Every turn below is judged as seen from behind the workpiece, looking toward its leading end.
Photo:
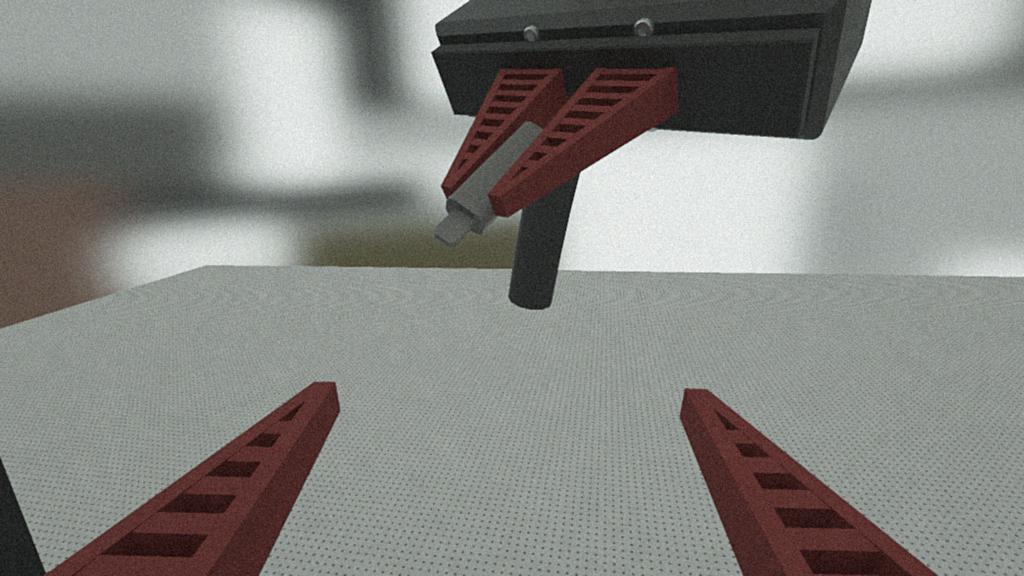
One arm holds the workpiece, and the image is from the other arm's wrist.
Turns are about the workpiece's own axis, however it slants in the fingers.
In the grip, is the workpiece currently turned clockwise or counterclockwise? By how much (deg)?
32° counterclockwise
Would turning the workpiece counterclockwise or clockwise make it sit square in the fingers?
clockwise
